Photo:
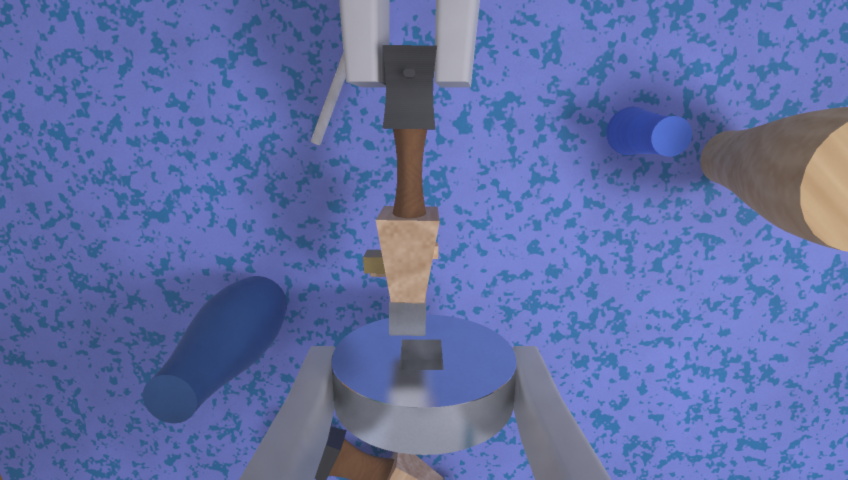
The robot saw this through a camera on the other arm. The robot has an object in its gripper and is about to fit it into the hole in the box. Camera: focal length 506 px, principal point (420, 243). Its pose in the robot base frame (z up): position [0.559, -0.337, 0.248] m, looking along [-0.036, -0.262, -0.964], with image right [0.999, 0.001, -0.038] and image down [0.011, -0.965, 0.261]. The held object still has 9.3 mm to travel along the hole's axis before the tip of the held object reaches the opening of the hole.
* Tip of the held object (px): (408, 325)
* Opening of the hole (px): (421, 353)
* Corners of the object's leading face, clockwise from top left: (393, 316), (424, 316), (424, 335), (389, 335)
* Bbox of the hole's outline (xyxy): [399, 339, 443, 370]
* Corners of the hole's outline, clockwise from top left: (401, 339), (441, 339), (443, 370), (399, 370)
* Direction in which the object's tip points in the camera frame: [-0.01, 0.98, 0.21]
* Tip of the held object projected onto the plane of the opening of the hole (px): (408, 349)

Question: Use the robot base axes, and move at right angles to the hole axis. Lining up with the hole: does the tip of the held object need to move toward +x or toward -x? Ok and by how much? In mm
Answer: +x, 4.7 mm

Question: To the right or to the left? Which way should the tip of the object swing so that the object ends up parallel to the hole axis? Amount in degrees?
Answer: Right, 1°

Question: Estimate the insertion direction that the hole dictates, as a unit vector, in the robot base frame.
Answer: [0.00, -1.00, -0.03]

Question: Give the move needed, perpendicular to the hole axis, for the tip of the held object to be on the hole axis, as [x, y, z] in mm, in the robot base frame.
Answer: [4.7, -0.1, 2.7]

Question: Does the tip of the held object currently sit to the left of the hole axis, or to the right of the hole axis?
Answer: Left

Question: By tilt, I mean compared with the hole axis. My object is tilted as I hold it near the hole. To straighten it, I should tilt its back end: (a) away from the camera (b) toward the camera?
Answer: b

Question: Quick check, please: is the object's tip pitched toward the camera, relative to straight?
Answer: Yes

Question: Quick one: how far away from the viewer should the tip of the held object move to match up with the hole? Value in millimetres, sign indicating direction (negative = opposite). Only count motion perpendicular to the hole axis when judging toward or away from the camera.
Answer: -2.9

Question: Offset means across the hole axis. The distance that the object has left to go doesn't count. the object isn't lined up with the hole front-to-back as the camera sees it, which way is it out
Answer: back, away from the camera

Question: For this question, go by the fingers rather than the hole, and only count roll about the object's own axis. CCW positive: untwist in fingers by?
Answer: -8°

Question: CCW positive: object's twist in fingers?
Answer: +8°
